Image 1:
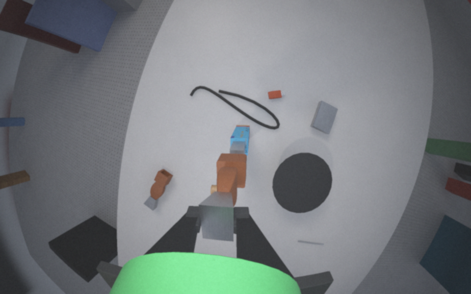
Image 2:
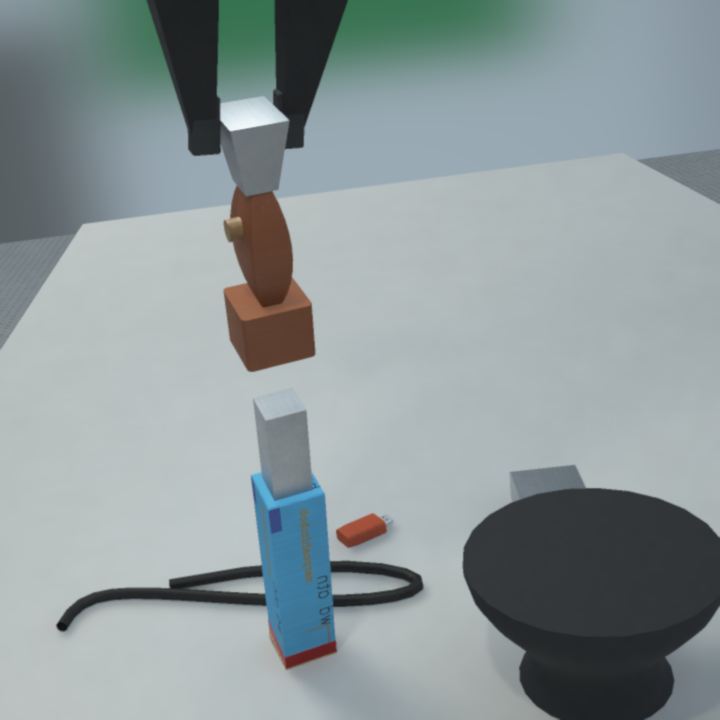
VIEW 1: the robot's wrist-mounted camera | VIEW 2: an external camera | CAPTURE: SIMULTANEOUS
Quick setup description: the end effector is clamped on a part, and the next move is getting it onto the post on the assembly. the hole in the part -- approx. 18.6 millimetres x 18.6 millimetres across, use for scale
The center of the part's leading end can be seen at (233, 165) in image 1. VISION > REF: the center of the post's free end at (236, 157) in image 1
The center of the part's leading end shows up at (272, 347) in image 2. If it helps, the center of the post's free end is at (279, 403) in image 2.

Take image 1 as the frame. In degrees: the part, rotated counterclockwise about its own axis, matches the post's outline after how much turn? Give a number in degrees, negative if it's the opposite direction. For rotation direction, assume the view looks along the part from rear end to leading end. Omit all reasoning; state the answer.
0
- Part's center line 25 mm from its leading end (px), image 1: (230, 175)
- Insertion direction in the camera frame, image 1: [0.10, -0.31, 0.94]
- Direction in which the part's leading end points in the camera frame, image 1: [0.11, -0.31, 0.94]
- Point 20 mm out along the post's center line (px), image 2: (275, 362)
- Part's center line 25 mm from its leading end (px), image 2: (266, 291)
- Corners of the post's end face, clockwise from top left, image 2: (252, 397), (292, 387), (306, 409), (265, 420)
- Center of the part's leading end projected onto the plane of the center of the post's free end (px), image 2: (277, 404)
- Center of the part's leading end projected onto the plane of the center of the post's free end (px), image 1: (235, 157)

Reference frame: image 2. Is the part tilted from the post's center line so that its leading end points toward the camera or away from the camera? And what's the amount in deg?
0°
